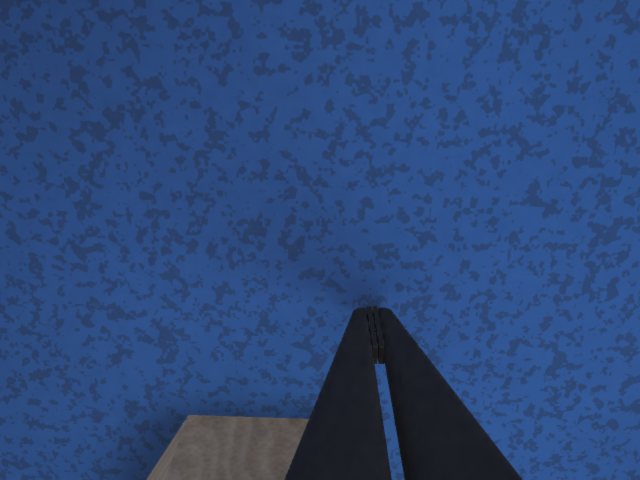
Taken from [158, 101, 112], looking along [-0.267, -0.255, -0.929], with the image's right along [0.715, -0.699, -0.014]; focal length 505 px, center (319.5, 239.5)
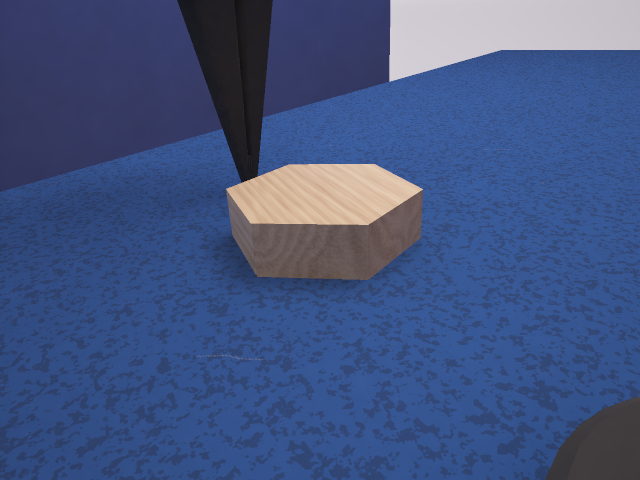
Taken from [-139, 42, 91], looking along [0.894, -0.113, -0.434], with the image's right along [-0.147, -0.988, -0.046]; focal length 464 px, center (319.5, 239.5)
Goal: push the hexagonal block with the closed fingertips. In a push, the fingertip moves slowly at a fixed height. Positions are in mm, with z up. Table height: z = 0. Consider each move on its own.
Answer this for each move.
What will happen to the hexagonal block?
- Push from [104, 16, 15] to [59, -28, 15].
It slides, and turns clockwise by about 25° (seen from above).
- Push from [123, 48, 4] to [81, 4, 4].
It slides, and turns clockwise by about 20° (seen from above).
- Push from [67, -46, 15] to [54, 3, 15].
It slides along with almost no turn.
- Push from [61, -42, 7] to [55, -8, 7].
It slides along with almost no turn.
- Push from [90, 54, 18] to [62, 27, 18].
It slides along with almost no turn.
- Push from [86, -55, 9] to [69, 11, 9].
It slides, and turns counterclockwise by about 20° (seen from above).
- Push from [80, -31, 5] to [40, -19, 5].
It slides, and turns clockwise by about 20° (seen from above).
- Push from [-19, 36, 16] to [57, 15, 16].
It slides along with almost no turn.
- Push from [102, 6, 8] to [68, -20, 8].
It slides, and turns clockwise by about 25° (seen from above).
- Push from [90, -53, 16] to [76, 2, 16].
It slides, and turns counterclockwise by about 15° (seen from above).
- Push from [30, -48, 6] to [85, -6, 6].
It slides, and turns counterclockwise by about 20° (seen from above).
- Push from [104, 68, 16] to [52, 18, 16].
It slides along with almost no turn.
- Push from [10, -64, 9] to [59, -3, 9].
It slides, and turns counterclockwise by about 15° (seen from above).
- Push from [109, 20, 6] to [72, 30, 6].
It slides, and turns counterclockwise by about 20° (seen from above).
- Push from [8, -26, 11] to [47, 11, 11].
It slides along with almost no turn.
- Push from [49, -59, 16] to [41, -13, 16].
It slides, and turns clockwise by about 10° (seen from above).
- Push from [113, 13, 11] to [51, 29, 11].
It slides, and turns counterclockwise by about 30° (seen from above).
